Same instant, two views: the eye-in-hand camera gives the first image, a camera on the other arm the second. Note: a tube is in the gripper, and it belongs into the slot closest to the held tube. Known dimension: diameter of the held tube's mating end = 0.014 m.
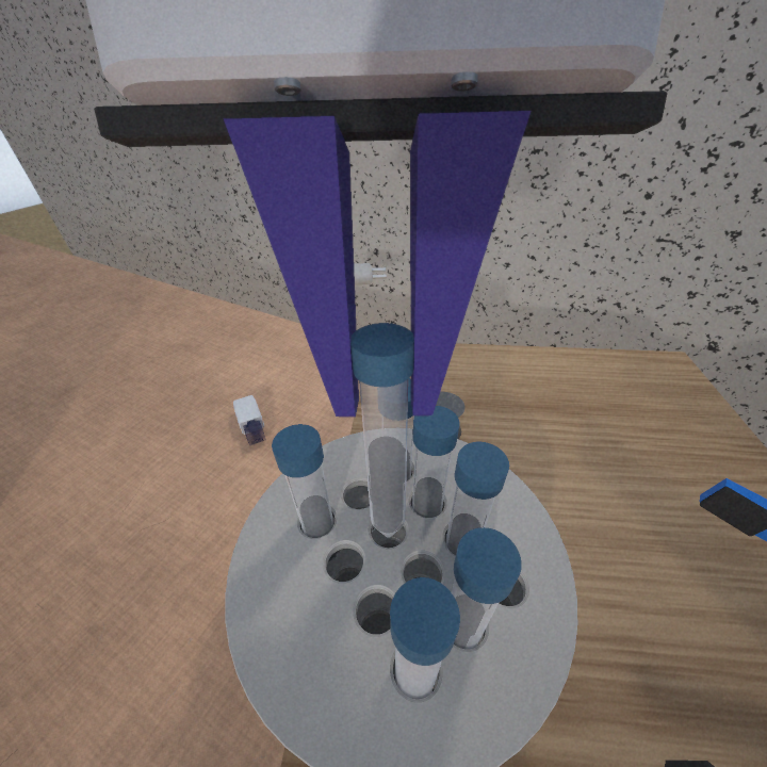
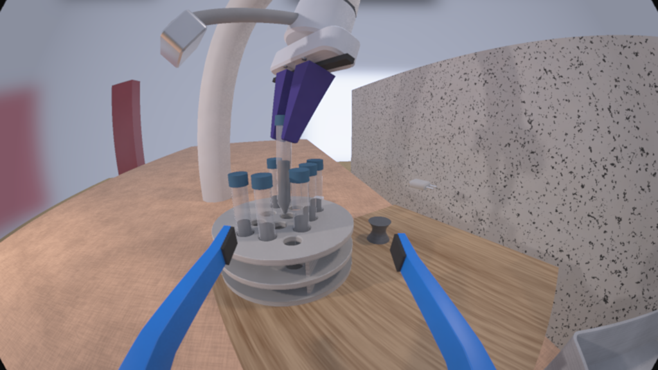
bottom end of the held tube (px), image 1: (388, 533)
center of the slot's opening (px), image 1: (388, 529)
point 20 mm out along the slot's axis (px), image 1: (388, 504)
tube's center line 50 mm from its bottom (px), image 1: (386, 454)
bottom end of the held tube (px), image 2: (285, 213)
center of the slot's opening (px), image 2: (288, 215)
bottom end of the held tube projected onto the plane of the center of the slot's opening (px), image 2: (285, 216)
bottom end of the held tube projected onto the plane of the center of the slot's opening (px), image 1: (388, 536)

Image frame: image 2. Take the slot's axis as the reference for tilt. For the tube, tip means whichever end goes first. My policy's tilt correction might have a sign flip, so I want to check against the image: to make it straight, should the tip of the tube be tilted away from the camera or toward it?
The tip should be tilted away from the camera.

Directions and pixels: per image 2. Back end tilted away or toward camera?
away

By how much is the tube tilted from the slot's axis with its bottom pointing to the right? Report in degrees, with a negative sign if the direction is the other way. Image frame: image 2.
-2

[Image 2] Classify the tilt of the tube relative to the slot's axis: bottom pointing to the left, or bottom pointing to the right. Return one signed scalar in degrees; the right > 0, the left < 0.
-2

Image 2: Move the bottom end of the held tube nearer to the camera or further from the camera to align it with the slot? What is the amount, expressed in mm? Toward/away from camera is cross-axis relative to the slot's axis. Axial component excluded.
further, 2 mm

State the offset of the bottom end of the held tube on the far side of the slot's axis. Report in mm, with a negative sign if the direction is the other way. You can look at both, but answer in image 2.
-2

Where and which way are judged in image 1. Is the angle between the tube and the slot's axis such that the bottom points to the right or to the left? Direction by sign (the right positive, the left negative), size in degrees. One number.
0
